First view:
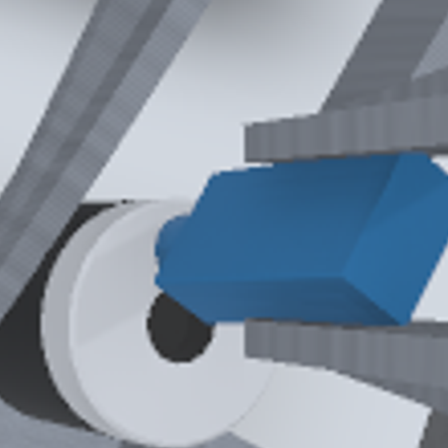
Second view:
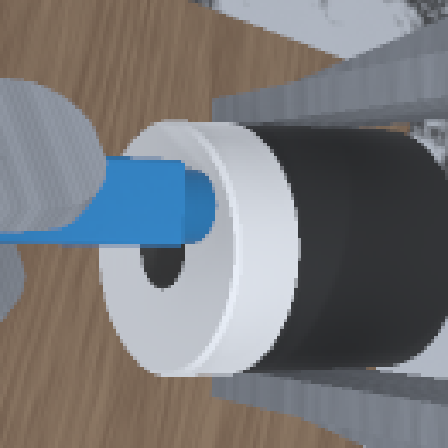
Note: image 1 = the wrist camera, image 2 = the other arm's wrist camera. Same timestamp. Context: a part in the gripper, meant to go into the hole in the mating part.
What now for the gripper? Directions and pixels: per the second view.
Move the part 3.2 mm down in the image and 4.8 mm away from the camera. Then slide it straight in.
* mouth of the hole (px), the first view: [181, 323]
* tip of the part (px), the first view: [184, 250]
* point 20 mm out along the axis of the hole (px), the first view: [307, 335]
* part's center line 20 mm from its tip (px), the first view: [310, 241]
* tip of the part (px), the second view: [195, 206]
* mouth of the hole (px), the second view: [162, 248]
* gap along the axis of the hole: 0.2 mm
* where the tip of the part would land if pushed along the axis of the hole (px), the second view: [197, 206]
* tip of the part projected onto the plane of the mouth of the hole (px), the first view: [182, 250]
